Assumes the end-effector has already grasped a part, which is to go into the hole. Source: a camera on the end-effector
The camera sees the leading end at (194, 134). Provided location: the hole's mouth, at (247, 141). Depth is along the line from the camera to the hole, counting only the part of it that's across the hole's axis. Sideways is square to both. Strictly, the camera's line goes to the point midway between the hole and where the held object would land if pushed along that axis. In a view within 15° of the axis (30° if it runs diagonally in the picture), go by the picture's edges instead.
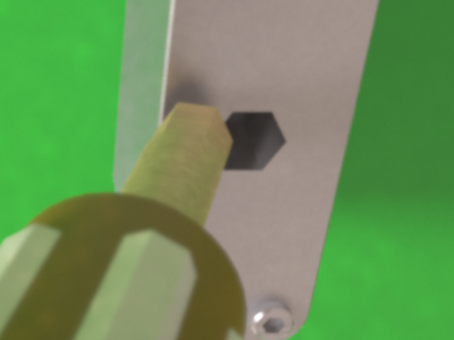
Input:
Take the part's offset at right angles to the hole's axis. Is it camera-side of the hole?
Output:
Yes.

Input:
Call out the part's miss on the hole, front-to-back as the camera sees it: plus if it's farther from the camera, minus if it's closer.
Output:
-6.0 mm

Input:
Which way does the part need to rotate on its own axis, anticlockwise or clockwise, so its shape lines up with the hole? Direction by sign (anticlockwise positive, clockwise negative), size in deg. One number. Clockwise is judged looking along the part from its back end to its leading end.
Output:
0

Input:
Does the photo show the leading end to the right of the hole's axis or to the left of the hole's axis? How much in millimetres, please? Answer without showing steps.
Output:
5.6 mm left

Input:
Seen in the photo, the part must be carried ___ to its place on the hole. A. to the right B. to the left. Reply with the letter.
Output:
A

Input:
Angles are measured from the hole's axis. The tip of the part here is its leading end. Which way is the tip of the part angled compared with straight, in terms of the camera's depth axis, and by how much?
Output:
Away from the camera, 13°

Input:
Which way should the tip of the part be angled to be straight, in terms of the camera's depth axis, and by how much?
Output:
Toward the camera, 13°

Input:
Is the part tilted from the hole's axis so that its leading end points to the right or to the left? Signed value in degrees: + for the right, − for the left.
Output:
+15

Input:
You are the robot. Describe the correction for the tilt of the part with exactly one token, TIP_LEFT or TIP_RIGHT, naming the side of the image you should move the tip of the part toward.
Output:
TIP_LEFT
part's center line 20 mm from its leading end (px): (164, 204)
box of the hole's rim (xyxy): [210, 111, 284, 170]
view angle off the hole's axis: 32 degrees
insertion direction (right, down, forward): [0.00, -0.55, 0.84]
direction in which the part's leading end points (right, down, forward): [0.33, -0.43, 0.84]
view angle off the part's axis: 23 degrees
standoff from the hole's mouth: 3.6 mm
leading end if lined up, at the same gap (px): (253, 156)
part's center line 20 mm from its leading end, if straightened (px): (226, 226)
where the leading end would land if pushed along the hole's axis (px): (190, 120)
